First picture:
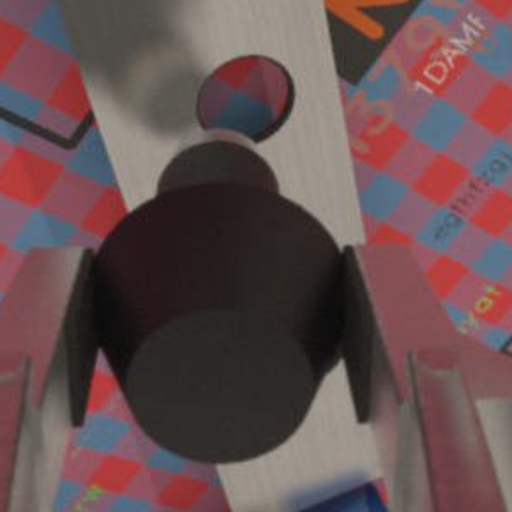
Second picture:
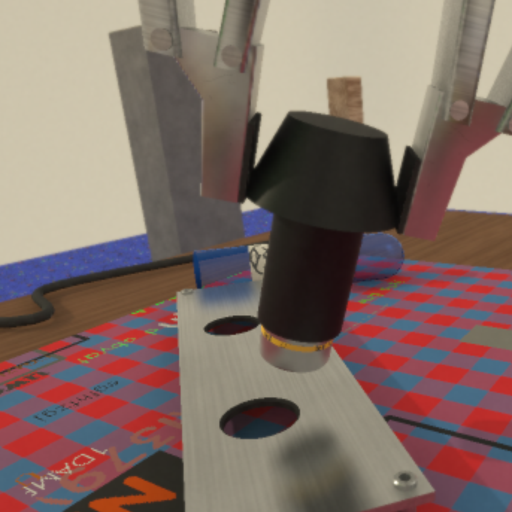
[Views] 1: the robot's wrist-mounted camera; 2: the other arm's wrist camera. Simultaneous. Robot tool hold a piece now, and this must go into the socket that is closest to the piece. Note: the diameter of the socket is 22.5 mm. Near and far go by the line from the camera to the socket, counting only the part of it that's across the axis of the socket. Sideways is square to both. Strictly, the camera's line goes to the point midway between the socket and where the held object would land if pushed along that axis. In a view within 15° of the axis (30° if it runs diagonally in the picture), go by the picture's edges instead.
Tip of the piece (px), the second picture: (293,353)
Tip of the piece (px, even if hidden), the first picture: (217,173)
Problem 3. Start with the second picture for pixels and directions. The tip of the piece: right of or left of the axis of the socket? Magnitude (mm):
Right, 12.4 mm
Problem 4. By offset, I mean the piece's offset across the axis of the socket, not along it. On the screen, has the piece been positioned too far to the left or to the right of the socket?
It has been positioned too far to the right.
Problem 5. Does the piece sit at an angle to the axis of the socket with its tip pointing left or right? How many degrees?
Left, 14°
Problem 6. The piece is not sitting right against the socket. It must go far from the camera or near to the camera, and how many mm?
Near to the camera, by 6.1 mm.
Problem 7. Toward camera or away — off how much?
6.1 mm away from the camera.
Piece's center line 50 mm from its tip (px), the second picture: (323,198)
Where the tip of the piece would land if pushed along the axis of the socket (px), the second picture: (299,401)
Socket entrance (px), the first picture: (246,102)
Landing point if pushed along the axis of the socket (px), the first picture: (198,136)
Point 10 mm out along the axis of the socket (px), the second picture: (256,387)
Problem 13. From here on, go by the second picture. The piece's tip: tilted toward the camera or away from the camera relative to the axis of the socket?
Away
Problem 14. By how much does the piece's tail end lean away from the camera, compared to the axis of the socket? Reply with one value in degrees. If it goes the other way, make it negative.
-9
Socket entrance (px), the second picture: (260,416)
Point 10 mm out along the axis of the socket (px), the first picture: (259,122)
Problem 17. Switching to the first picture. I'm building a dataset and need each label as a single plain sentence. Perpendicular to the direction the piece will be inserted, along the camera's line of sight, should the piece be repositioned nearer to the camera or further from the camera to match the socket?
It should be repositioned nearer to the camera.
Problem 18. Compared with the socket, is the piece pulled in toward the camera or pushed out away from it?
Pushed out
